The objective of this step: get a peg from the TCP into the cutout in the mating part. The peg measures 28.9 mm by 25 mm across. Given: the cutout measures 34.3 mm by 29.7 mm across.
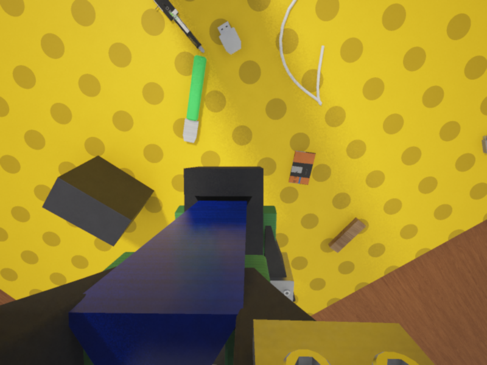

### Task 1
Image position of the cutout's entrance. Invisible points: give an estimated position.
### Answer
x=223, y=212
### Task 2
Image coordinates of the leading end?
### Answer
x=222, y=214
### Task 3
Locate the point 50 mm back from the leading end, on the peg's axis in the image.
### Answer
x=210, y=239
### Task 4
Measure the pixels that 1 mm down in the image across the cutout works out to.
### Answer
1.6
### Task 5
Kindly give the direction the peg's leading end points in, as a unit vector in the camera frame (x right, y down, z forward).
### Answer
[0.02, -0.08, 1.00]
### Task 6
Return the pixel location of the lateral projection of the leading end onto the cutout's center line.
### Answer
x=223, y=212
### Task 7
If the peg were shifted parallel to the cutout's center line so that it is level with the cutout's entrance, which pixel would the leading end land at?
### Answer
x=222, y=214
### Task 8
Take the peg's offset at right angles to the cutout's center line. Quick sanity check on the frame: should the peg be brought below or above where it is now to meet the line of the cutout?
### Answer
Above
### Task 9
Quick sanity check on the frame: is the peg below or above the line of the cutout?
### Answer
Below
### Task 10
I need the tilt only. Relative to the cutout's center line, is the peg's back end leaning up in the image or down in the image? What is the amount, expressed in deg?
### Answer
Up, 0.1 deg
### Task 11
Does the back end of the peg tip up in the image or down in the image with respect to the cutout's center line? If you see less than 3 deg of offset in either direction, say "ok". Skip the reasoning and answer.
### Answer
ok
